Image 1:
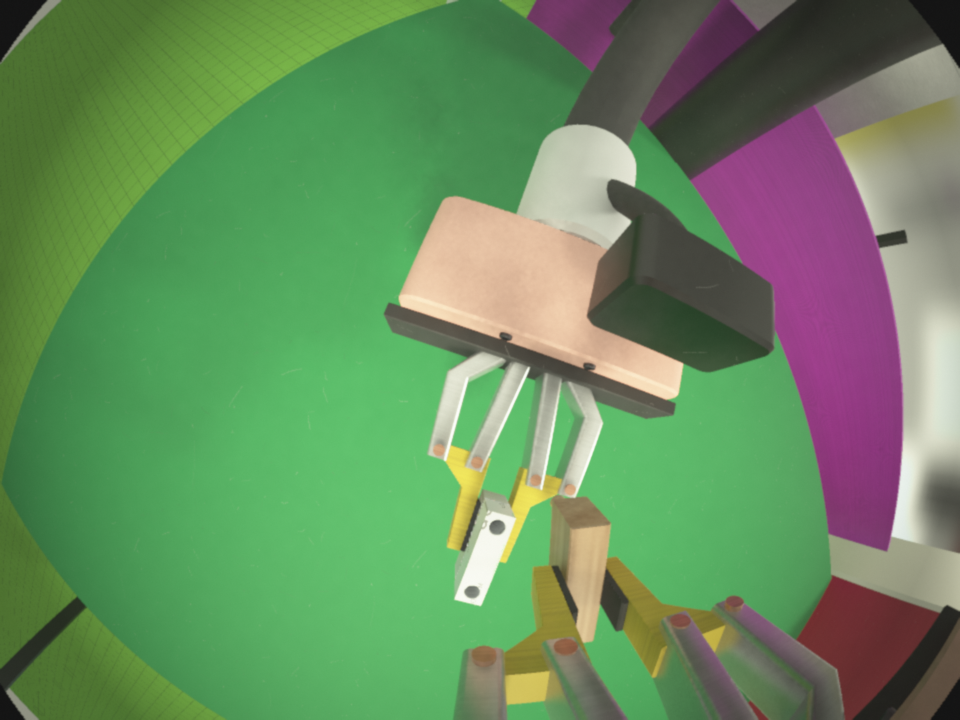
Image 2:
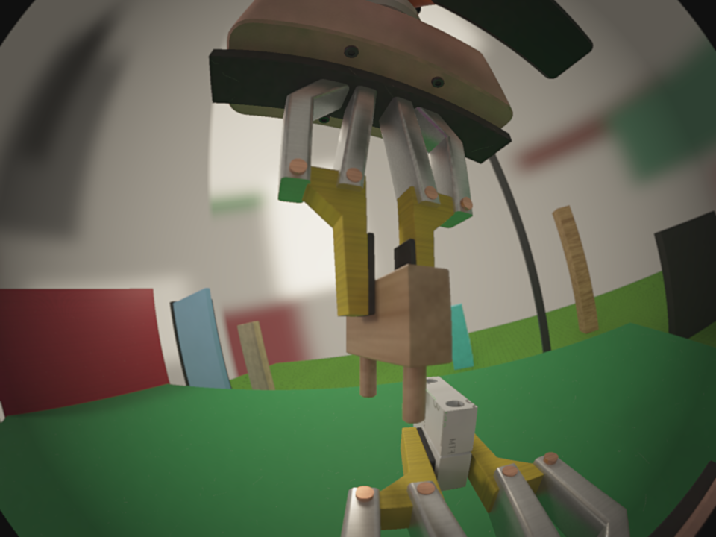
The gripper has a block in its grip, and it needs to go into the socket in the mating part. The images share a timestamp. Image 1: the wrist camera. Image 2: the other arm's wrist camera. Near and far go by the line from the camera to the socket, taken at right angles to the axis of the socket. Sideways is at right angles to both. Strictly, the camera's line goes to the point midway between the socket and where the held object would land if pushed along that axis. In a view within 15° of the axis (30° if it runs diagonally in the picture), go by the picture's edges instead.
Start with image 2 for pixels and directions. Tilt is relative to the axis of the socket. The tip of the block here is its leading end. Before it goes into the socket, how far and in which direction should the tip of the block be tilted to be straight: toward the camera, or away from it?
5° away from the camera
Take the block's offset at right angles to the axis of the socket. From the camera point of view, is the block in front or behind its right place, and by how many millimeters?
In front, 20.3 mm
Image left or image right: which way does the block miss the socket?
Image left
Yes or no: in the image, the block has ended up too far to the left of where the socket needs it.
Yes
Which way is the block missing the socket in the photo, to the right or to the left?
It's missing it to the left.
